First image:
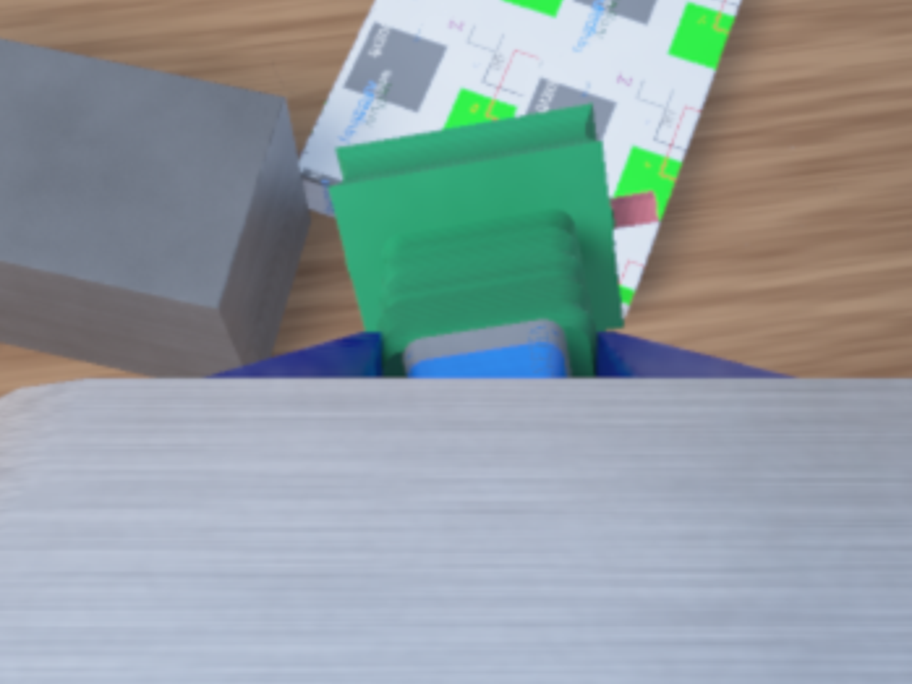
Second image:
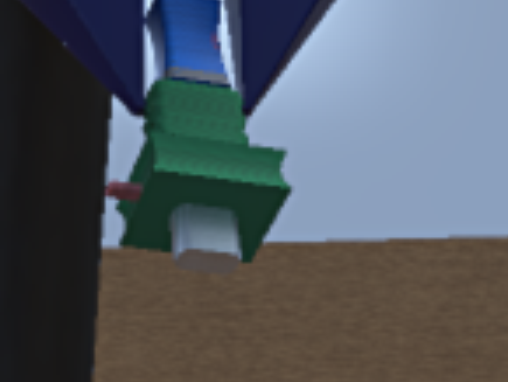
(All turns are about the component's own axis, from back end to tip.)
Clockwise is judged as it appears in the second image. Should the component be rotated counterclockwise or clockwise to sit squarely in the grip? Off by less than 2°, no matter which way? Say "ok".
counterclockwise

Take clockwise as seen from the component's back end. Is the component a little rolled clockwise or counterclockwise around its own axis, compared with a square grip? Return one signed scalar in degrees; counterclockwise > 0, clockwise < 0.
10

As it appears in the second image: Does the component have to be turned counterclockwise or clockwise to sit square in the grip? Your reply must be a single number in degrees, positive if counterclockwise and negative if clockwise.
10
